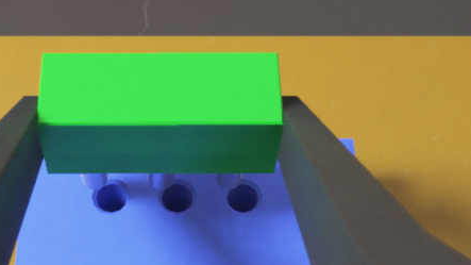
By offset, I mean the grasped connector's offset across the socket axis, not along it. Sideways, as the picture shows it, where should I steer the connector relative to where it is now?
Further right
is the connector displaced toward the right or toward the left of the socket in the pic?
toward the left
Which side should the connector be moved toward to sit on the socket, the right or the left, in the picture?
right
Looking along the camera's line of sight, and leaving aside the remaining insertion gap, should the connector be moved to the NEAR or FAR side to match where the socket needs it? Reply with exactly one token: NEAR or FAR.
NEAR
